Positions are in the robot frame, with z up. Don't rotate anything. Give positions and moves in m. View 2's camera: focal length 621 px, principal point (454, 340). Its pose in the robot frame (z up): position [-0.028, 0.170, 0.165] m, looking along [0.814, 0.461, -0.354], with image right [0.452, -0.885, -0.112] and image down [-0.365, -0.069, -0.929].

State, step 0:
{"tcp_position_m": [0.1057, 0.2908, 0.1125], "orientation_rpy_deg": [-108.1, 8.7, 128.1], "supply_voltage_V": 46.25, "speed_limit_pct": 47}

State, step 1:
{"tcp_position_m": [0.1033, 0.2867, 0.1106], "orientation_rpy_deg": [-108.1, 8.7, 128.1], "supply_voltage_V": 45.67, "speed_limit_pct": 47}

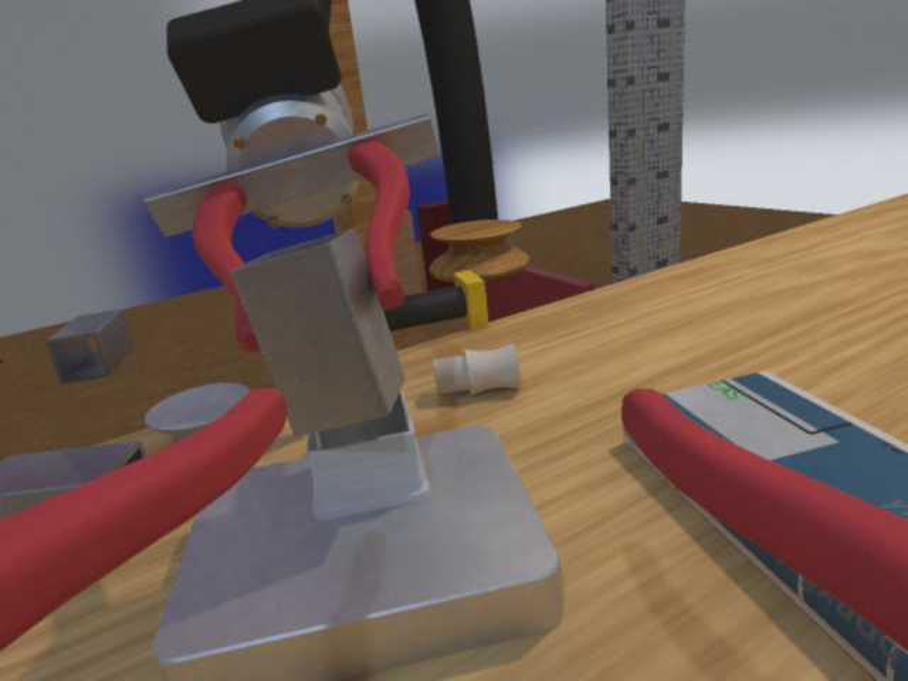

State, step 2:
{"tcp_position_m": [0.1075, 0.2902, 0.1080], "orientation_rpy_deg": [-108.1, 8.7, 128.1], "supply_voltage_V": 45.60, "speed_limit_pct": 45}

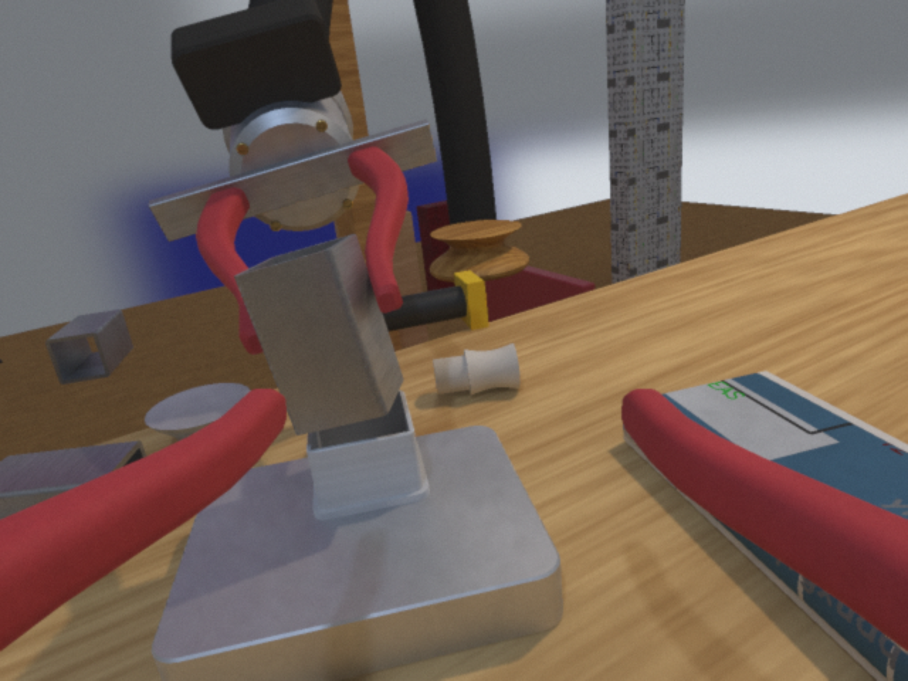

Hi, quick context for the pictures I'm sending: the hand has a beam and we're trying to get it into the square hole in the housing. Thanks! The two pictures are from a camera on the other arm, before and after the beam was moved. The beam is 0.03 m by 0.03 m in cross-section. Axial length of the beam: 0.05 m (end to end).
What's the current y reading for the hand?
0.2902
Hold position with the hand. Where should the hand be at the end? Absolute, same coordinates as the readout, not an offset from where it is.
[0.1075, 0.2902, 0.1080]
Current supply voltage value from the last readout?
45.60 V
